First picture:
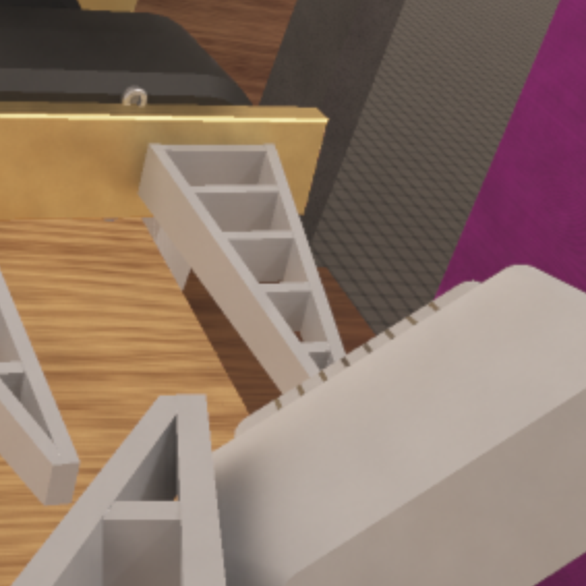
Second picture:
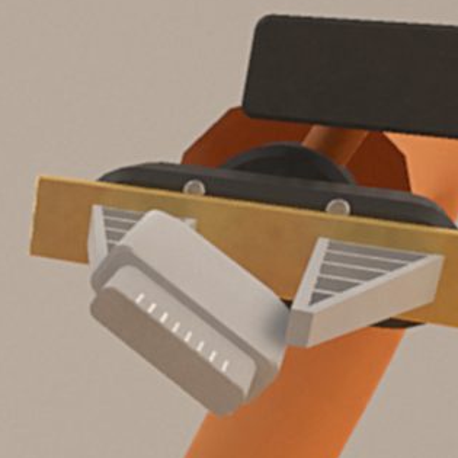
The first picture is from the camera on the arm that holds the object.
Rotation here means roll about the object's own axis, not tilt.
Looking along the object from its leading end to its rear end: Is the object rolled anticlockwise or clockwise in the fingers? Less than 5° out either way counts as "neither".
Clockwise

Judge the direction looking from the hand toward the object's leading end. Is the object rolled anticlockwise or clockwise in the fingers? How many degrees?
Anticlockwise, 30.5°

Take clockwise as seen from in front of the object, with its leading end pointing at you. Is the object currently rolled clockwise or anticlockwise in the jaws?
Clockwise

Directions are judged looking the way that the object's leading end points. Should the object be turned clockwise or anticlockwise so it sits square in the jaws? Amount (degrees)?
Clockwise, 30.5°
